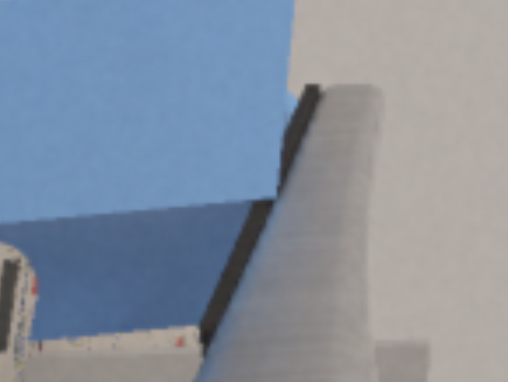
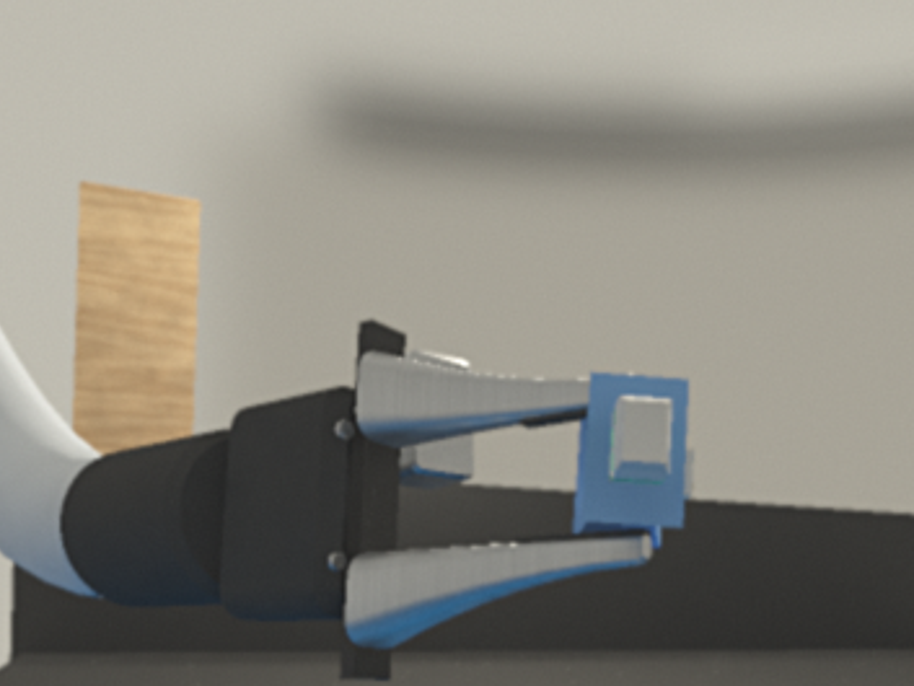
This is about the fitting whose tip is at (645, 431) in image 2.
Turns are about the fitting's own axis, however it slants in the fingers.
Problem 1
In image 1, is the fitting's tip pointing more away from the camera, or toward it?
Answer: away
